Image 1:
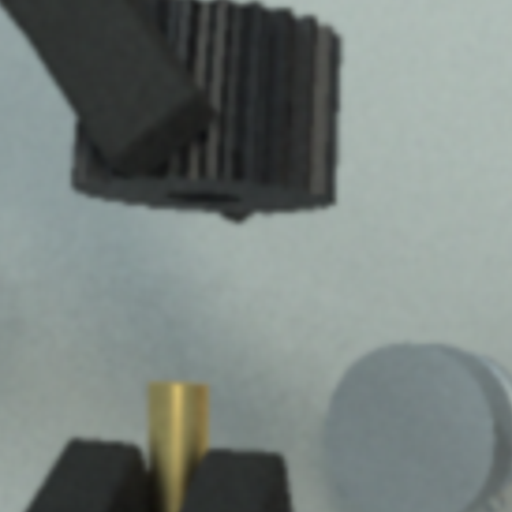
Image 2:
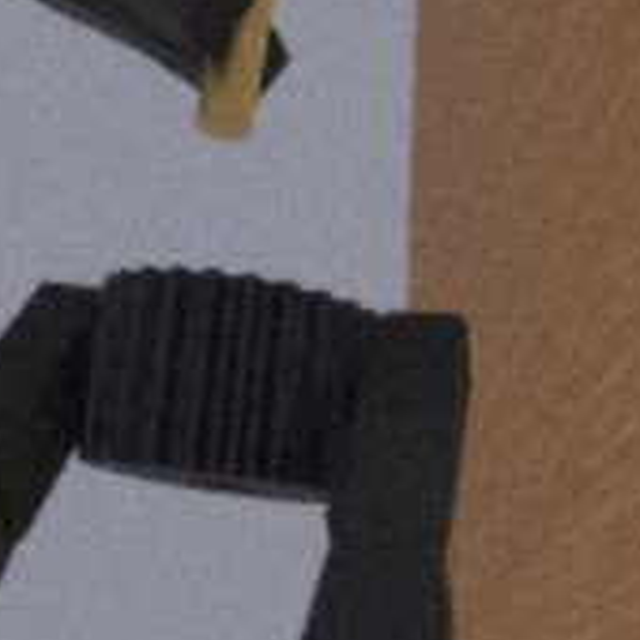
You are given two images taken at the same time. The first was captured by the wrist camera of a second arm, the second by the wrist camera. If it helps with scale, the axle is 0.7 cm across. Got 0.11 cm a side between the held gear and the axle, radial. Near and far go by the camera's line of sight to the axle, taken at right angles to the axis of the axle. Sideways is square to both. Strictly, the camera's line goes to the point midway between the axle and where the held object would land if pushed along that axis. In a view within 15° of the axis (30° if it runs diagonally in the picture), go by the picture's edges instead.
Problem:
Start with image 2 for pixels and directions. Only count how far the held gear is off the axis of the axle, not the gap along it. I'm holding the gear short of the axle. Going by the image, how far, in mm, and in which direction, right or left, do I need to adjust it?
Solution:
5.6 mm, left
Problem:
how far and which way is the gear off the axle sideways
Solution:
5.6 mm right
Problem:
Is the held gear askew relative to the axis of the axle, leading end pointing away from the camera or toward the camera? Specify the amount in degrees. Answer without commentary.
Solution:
0 degrees
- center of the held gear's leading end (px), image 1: [203, 197]
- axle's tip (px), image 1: [179, 382]
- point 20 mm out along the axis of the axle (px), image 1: [184, 205]
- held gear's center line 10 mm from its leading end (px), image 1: [208, 115]
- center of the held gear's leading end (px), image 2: [244, 310]
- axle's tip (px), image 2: [222, 128]
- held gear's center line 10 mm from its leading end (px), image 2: [234, 397]
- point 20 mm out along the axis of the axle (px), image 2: [196, 290]
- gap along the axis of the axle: 21.7 mm
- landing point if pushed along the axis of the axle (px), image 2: [269, 132]
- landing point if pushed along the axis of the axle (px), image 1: [197, 381]
